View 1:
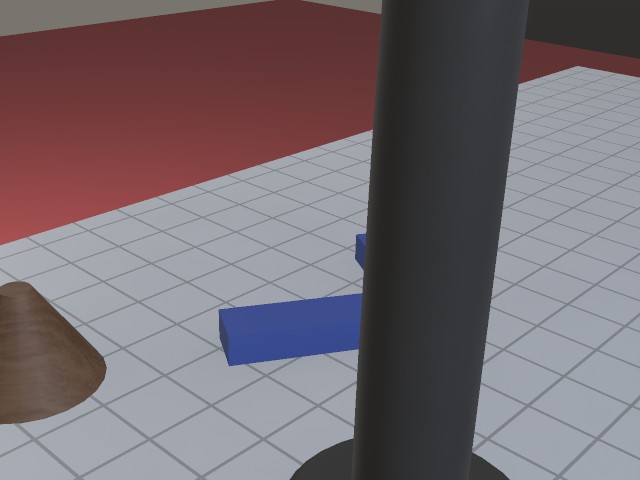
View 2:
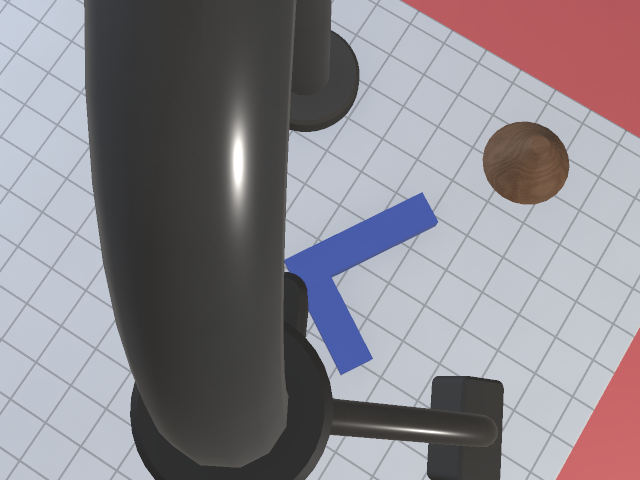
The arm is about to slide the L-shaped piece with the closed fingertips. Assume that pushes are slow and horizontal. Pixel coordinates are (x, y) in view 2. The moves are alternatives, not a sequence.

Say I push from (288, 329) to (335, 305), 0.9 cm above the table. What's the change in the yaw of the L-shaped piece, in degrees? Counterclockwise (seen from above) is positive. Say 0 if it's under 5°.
8

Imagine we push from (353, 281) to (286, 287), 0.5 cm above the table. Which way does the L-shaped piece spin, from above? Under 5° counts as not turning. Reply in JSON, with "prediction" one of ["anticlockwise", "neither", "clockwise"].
{"prediction": "clockwise"}

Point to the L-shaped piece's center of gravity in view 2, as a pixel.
(351, 272)
